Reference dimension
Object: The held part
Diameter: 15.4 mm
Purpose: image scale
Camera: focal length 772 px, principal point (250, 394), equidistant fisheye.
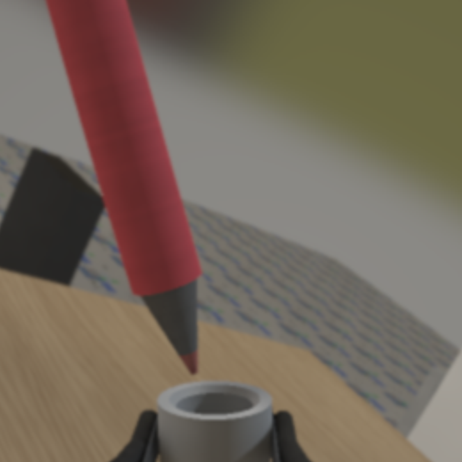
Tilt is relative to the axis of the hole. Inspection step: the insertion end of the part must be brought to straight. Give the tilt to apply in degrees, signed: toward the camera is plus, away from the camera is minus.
3°
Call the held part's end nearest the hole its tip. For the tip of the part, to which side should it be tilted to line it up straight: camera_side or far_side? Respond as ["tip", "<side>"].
["tip", "camera_side"]
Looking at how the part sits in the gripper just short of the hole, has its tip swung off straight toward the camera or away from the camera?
Its tip has swung 3° away from the camera.
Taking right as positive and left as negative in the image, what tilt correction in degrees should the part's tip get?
-15°
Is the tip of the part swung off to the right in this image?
Yes.
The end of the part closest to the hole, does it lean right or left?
It leans right.
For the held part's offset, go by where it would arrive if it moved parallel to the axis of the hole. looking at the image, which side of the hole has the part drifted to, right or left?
left
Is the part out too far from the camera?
Yes
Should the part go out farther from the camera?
No
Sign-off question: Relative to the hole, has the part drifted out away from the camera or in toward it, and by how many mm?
Out away from the camera, 8.9 mm
